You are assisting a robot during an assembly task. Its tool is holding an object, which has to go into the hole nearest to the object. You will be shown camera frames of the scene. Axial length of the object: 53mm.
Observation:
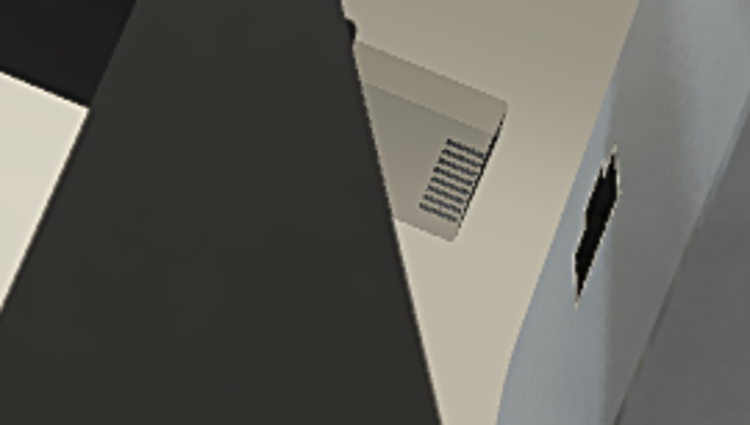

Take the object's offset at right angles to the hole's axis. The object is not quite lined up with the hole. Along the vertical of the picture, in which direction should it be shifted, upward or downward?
Downward
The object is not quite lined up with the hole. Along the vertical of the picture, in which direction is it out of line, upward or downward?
Upward
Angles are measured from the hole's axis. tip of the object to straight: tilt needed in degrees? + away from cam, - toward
+4.8°
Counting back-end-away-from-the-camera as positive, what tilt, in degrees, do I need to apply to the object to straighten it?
-4.8 degrees
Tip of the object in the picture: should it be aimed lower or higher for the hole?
higher
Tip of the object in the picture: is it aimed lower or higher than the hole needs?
lower
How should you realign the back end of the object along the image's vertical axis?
Tilt it down
